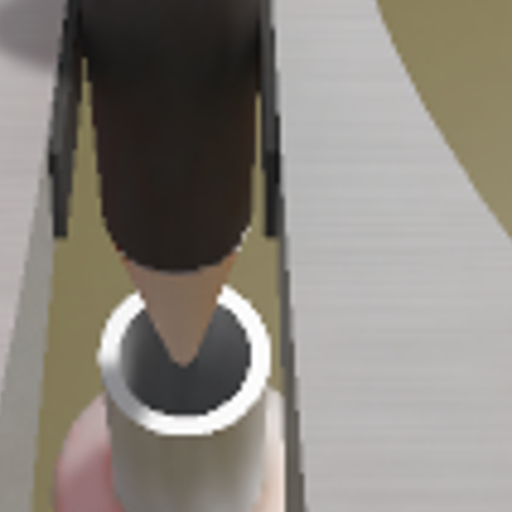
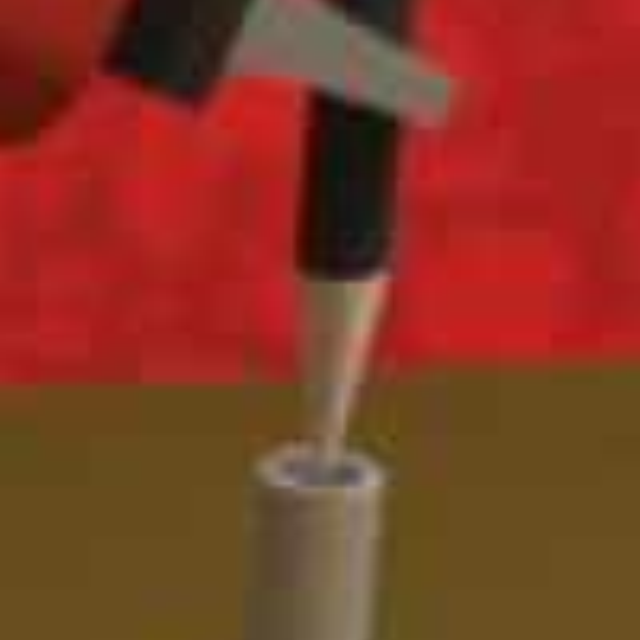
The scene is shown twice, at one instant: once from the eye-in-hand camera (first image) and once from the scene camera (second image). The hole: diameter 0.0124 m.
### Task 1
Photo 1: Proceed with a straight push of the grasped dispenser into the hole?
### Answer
Yes. It's lined up and straight, so guide it straight in.
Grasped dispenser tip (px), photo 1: [182, 352]
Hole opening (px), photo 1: [184, 354]
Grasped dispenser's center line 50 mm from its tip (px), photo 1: [172, 50]
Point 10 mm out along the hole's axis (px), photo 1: [183, 306]
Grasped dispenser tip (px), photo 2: [320, 470]
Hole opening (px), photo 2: [320, 471]
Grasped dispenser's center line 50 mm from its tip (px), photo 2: [357, 92]
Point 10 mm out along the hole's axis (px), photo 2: [327, 398]
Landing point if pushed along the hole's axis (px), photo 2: [320, 471]
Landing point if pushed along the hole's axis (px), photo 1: [182, 353]
